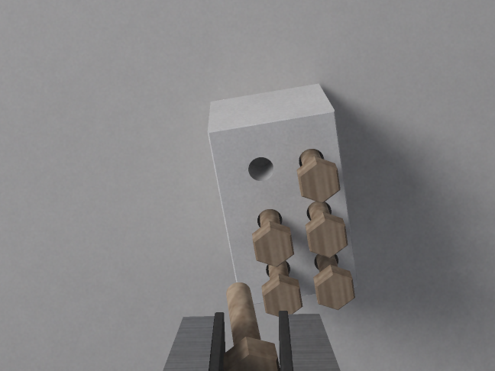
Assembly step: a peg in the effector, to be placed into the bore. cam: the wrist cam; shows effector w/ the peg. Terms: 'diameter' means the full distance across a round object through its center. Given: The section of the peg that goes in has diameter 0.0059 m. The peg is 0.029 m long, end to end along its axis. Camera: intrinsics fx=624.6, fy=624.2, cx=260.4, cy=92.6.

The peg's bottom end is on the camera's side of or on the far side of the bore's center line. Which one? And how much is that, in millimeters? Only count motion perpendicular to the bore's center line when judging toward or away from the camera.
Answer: Far side, 14.9 mm
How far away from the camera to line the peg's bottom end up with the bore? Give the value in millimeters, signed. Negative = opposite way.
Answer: -14.9
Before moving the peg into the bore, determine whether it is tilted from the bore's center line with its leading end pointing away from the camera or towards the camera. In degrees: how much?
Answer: Towards, 1.9°
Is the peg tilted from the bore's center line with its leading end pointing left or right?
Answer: Left
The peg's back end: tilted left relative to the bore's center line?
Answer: No
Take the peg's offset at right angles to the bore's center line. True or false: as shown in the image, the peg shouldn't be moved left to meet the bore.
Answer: True
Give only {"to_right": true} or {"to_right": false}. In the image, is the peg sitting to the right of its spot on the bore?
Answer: {"to_right": false}
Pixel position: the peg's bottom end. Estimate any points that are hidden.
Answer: [238, 292]
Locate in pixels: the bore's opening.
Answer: [261, 169]
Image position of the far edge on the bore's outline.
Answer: [261, 181]
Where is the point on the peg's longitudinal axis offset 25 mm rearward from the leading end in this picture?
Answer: [251, 363]
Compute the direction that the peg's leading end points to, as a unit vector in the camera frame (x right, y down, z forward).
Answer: [-0.14, -0.27, 0.95]
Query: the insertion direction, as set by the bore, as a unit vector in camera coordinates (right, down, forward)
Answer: [-0.05, -0.25, 0.97]
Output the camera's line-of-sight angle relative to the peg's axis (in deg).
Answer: 34.1°
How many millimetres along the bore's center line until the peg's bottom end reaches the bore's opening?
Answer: 40.4 mm
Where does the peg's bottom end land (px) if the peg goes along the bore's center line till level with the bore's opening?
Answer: [236, 217]
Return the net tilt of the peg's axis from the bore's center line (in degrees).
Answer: 5.3°
